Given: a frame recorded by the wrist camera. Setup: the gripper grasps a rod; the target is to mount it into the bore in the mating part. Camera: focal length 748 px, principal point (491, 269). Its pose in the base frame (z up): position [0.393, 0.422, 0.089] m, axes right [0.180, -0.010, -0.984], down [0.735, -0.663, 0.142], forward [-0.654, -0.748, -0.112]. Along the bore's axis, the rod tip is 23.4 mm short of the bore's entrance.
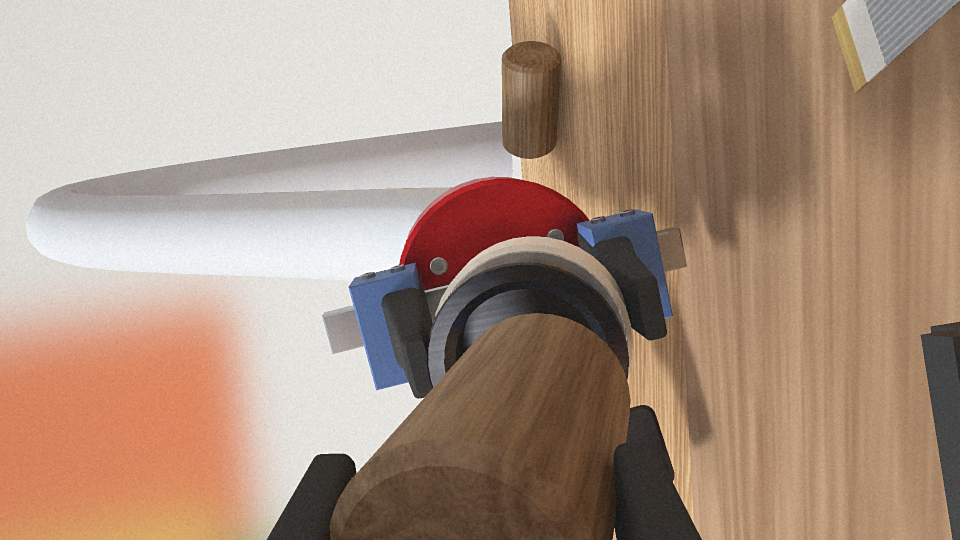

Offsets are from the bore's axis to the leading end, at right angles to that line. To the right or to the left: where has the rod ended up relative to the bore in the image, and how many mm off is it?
To the right, 4.2 mm
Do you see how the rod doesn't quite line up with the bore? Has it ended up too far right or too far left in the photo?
It's ended up too far right.
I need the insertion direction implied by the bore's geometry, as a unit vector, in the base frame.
[-0.75, -0.61, -0.25]
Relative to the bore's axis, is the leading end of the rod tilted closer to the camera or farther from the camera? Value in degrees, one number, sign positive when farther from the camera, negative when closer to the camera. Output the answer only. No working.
-1.2
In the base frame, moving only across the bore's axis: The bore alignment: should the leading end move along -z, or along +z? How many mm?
+z, 4.7 mm
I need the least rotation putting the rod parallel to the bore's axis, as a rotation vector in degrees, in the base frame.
[-4, 5, -1]
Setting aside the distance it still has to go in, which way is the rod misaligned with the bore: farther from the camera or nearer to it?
Nearer
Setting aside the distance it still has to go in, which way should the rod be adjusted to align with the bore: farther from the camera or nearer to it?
Farther
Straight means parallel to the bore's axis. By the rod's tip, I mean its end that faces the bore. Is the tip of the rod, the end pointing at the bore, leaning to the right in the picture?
Yes
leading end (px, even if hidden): (543, 394)
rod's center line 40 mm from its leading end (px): (487, 513)
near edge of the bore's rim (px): (539, 292)
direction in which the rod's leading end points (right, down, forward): [0.23, -0.19, 0.96]
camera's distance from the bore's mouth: 15.0 cm
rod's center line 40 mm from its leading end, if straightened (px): (524, 516)
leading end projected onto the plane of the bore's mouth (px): (549, 352)
